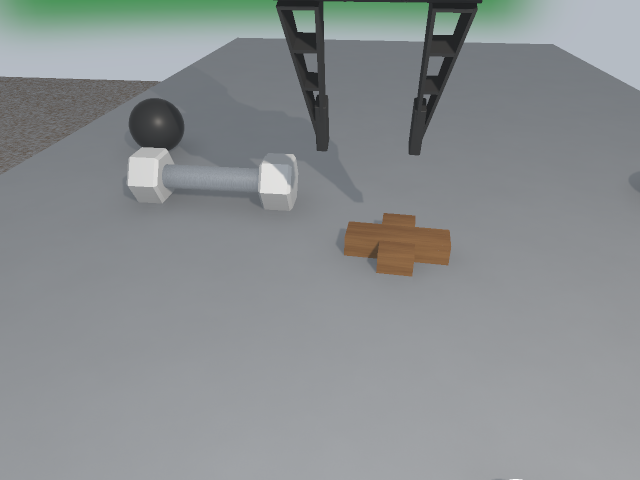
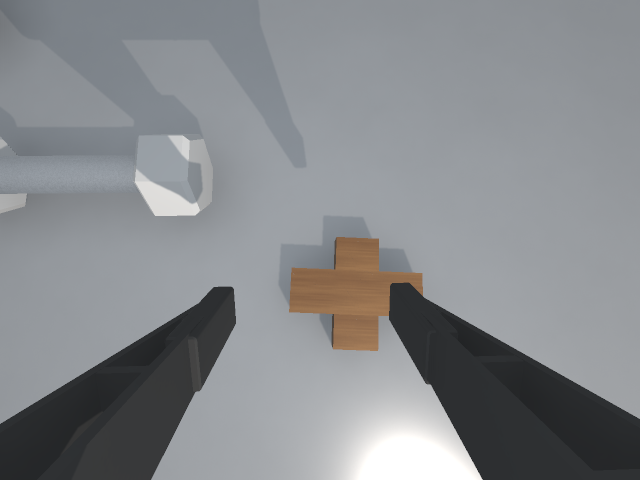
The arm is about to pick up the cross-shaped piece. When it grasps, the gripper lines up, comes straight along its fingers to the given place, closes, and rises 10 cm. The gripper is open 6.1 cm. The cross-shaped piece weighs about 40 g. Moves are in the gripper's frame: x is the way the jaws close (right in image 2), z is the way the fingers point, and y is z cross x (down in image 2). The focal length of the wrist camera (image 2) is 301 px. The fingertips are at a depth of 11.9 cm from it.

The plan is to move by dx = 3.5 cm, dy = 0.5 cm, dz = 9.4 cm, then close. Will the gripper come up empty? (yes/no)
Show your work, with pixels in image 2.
Open fingertips: (318, 257) and (404, 255)
Their height above the table: 0.3 cm
Way in: a finger hits the cross-shaped piece at (308, 275).
Answer: yes
